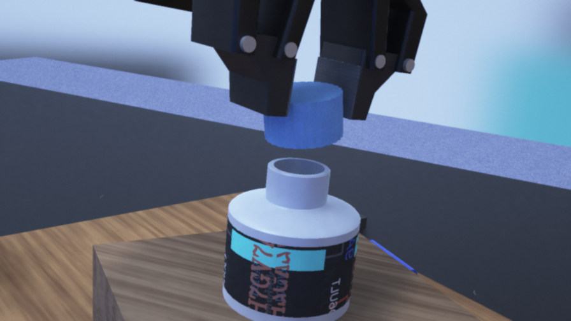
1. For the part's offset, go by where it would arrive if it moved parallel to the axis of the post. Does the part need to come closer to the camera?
Yes.
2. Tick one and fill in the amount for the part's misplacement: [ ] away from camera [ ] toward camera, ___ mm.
Away from camera, 3.7 mm
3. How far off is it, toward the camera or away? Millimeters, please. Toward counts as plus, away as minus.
-3.7 mm
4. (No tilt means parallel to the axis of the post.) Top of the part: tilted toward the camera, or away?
Toward
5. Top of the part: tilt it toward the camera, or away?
Away
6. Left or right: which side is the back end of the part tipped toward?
Left
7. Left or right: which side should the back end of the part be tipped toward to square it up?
Right
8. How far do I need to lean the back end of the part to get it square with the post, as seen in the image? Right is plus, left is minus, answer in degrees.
7.3°
